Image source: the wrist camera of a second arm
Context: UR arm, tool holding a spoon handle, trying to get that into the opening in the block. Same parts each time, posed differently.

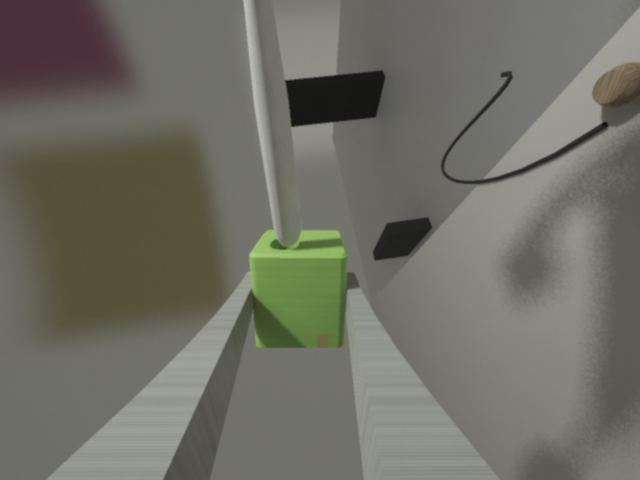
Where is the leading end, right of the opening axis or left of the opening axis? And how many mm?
right, 2 mm
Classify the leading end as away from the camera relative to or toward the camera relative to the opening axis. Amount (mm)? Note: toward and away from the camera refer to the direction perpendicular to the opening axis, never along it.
toward, 4 mm
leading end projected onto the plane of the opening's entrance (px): [290, 246]

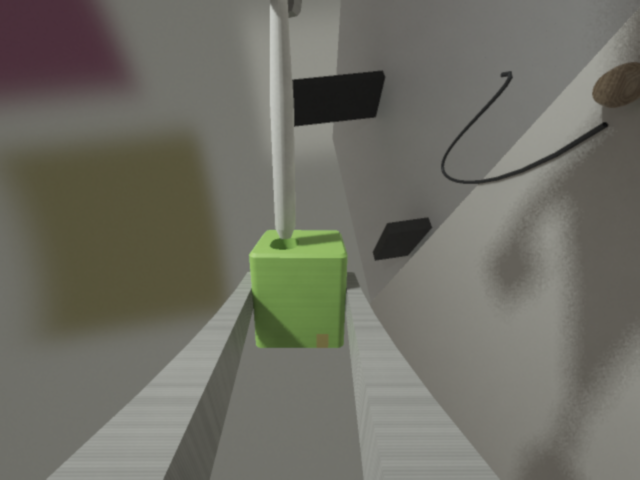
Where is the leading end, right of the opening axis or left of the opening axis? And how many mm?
right, 1 mm
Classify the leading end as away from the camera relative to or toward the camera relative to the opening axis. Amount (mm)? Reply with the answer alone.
0 mm
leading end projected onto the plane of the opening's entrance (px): [286, 243]

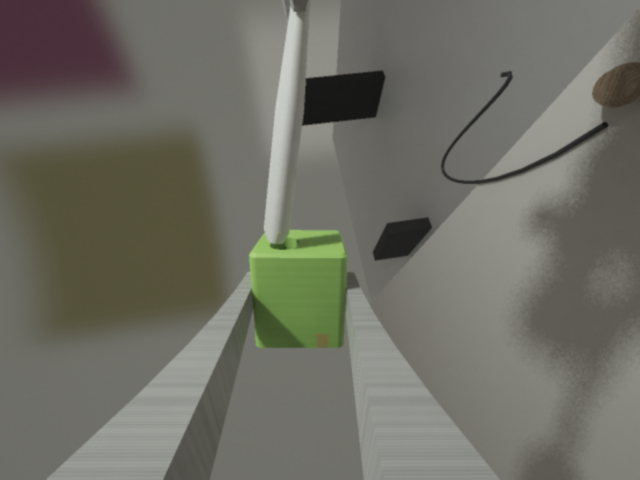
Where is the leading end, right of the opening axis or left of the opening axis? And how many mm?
left, 3 mm
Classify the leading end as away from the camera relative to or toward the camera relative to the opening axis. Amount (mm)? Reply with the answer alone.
toward, 3 mm
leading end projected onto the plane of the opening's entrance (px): [275, 246]

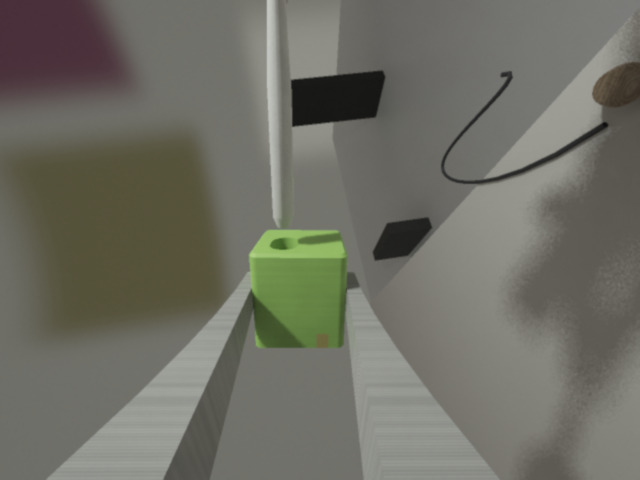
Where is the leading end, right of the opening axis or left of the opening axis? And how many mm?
0 mm
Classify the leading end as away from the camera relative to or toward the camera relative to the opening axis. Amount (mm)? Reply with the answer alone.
0 mm
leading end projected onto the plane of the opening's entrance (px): [284, 243]

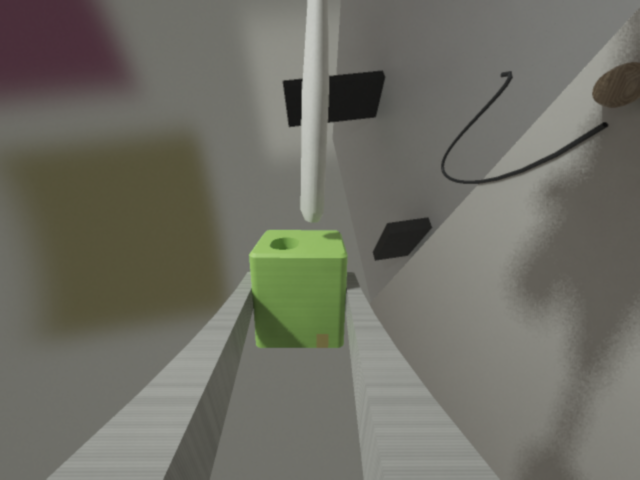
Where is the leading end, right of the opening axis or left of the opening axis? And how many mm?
right, 11 mm
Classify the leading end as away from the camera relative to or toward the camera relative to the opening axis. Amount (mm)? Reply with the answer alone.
away, 5 mm
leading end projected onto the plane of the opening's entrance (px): [311, 239]

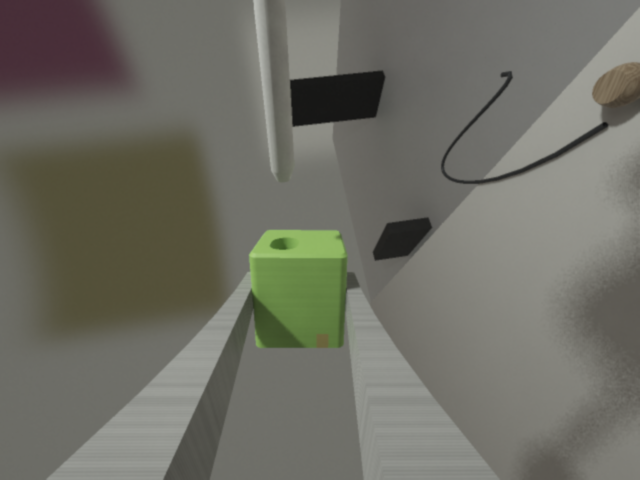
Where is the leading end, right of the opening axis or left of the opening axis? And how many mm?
right, 1 mm
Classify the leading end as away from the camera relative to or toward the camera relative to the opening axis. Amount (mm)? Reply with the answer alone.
0 mm
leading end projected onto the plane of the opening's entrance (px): [286, 243]

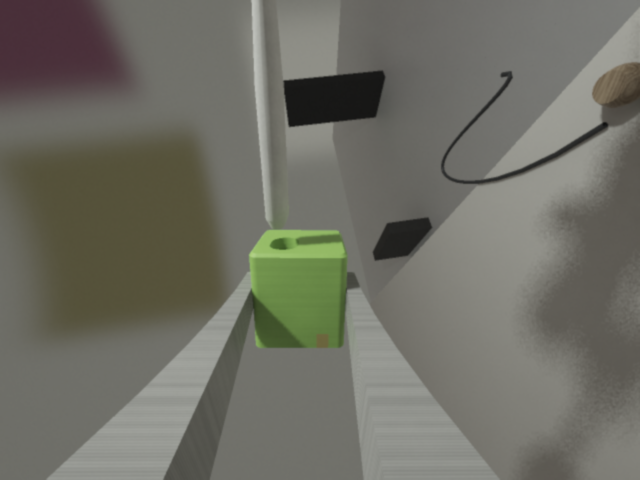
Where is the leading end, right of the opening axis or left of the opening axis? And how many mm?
left, 2 mm
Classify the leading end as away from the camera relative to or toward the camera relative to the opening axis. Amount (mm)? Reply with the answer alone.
0 mm
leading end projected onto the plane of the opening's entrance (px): [279, 243]

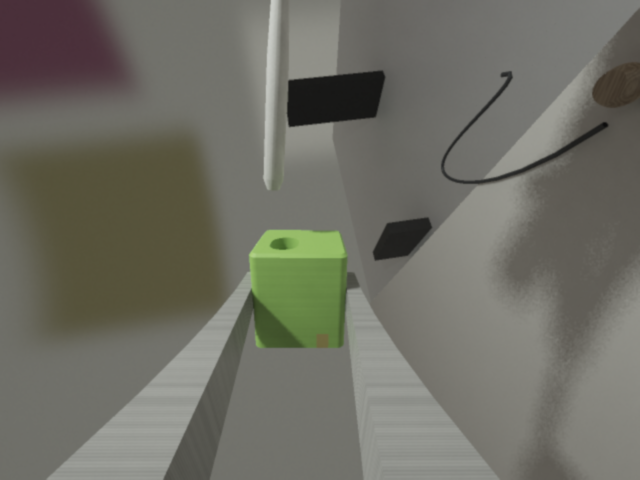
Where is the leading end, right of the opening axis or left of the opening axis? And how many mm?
left, 4 mm
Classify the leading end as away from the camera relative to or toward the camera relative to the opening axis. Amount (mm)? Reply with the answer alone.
away, 12 mm
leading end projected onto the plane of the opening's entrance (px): [275, 234]
